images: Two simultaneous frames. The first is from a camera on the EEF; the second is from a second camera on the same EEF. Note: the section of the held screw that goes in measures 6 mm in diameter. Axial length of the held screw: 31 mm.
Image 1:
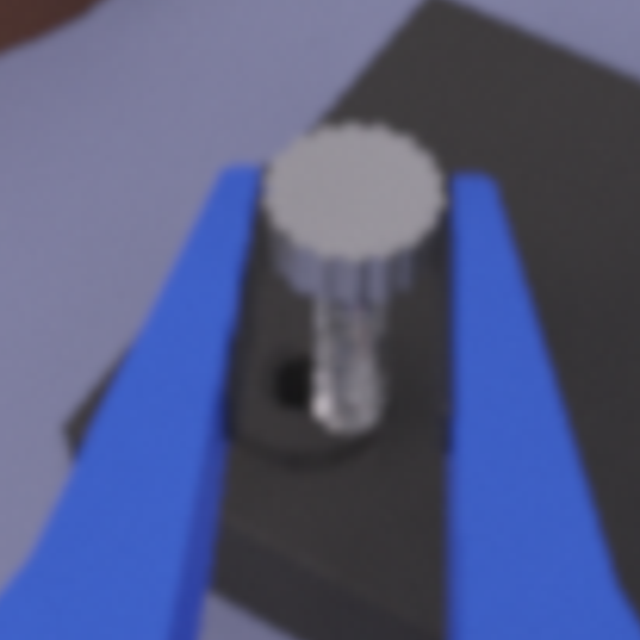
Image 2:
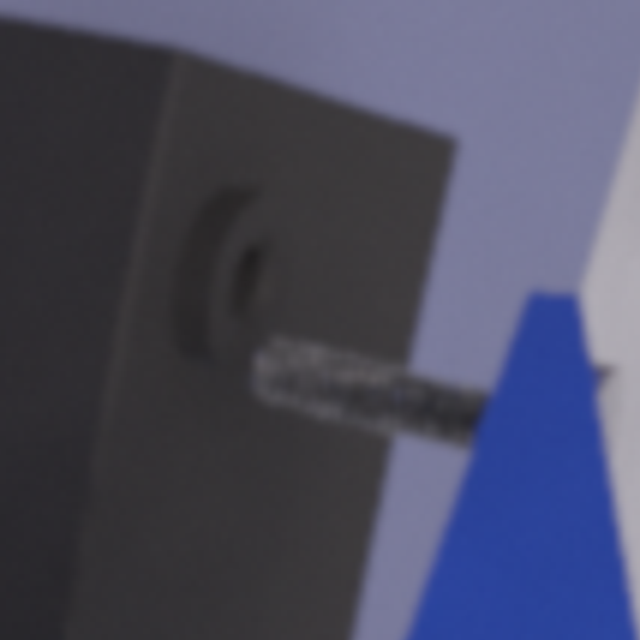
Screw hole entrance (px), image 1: (304, 377)
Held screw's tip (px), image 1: (348, 407)
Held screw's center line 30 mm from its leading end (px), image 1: (353, 199)
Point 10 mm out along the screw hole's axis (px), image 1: (303, 319)
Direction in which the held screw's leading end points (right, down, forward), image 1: [-0.06, 0.69, 0.72]
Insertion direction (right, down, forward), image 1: [-0.06, 0.67, 0.74]
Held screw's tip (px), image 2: (267, 368)
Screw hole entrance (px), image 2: (254, 283)
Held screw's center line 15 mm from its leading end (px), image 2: (422, 407)
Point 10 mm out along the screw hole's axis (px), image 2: (351, 307)
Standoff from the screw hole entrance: 4.5 mm
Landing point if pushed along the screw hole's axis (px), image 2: (224, 357)
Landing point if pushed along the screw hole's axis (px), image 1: (348, 431)
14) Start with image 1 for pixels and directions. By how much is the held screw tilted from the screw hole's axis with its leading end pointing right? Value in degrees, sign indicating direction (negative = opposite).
0
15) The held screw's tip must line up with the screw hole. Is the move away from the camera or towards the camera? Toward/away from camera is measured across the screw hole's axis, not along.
Away
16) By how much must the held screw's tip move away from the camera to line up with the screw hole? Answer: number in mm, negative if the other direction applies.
6.3
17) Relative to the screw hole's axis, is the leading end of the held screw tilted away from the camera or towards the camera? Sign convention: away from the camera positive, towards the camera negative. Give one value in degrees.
-2
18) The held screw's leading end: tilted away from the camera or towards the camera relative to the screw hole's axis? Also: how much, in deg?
Towards, 2°
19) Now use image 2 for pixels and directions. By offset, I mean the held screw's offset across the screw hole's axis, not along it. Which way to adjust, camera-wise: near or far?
Far.
